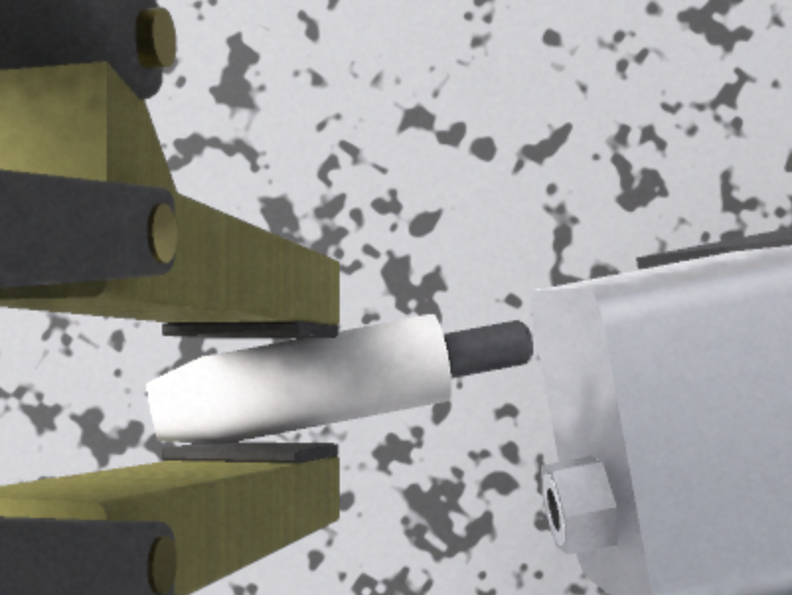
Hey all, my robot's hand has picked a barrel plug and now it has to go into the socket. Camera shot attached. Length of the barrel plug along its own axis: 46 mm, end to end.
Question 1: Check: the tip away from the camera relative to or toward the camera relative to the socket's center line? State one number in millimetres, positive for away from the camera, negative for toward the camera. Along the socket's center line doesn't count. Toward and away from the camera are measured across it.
-17.4
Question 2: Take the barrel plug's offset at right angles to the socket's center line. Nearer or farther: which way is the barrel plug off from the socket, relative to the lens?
Nearer
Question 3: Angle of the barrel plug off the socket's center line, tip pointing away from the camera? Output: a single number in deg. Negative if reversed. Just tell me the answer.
2
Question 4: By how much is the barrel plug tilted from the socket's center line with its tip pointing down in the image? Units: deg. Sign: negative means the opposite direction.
0
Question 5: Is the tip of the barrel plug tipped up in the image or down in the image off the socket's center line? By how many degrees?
0 degrees
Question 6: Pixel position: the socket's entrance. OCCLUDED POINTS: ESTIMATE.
[554, 509]
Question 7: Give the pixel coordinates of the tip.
[528, 340]
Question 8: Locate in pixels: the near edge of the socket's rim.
[558, 510]
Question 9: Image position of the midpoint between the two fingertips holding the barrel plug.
[275, 390]
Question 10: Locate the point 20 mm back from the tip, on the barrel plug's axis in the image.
[367, 371]
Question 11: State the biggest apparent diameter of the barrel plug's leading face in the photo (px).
32 px
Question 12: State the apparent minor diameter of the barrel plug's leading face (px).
8 px
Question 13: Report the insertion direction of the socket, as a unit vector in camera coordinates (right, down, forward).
[0.98, -0.19, 0.02]
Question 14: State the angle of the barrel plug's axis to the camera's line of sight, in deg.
76 degrees
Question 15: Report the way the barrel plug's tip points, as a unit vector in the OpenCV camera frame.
[0.98, -0.19, 0.05]
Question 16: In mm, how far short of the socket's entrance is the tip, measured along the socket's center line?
2.3 mm
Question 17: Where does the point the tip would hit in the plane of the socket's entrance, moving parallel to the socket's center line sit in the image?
[547, 337]
